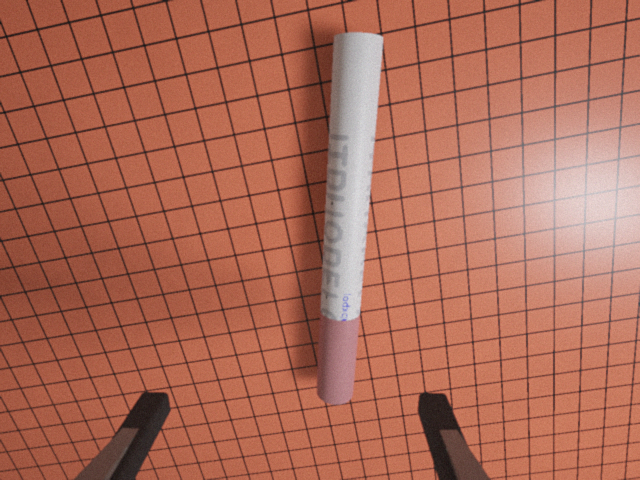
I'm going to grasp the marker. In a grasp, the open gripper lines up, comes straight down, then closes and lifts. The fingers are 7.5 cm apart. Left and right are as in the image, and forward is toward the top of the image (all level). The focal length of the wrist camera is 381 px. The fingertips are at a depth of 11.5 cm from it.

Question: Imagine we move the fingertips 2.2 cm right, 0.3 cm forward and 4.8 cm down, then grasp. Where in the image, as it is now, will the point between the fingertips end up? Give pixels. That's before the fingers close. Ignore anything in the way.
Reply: (354, 316)

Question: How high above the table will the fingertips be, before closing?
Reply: 0.5 cm

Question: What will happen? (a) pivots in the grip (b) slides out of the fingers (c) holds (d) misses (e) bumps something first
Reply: c
